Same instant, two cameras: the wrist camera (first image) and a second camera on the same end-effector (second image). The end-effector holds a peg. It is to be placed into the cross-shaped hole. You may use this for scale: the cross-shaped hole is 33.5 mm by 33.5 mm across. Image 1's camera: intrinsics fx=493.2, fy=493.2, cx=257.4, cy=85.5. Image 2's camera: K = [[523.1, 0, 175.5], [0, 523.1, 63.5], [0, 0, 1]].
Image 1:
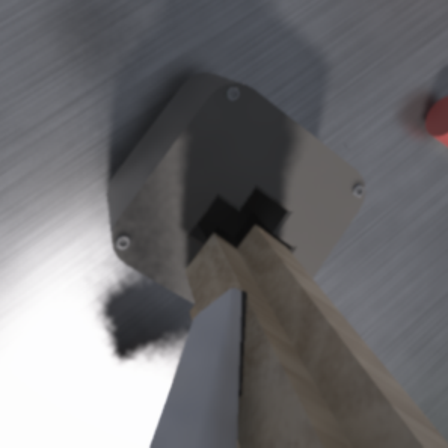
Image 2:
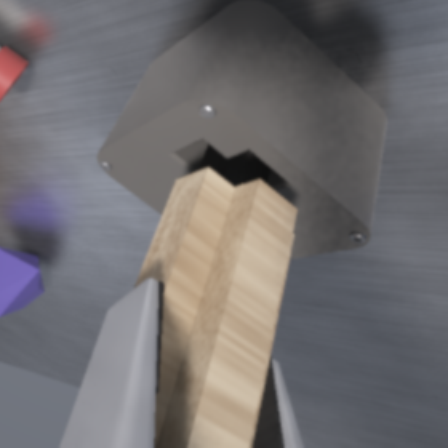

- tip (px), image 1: (239, 279)
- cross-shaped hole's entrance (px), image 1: (243, 242)
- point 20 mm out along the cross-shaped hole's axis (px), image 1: (263, 269)
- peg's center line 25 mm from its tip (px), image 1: (263, 324)
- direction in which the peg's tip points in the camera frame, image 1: [-0.28, -0.10, 0.95]
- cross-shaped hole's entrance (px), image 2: (229, 182)
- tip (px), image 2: (235, 207)
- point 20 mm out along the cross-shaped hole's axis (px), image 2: (207, 242)
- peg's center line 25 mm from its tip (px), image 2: (208, 297)
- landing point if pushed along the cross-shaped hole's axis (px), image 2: (246, 174)
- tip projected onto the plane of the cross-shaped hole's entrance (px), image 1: (230, 263)
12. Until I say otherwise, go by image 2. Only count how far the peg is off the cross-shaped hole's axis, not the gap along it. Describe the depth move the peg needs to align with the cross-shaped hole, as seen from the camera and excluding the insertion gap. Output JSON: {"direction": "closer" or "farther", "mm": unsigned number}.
{"direction": "farther", "mm": 7.1}
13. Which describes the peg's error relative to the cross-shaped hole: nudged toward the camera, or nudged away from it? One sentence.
It's nudged toward the camera.
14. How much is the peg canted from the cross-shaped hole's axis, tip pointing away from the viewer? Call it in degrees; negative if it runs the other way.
0
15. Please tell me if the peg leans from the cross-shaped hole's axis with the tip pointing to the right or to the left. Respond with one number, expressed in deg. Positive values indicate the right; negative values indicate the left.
-2
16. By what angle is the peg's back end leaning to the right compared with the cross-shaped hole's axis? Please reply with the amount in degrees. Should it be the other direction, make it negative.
2
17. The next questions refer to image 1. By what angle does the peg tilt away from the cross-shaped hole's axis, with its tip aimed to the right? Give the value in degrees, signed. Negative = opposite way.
2
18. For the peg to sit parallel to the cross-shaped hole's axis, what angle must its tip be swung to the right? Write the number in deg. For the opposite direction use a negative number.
-2
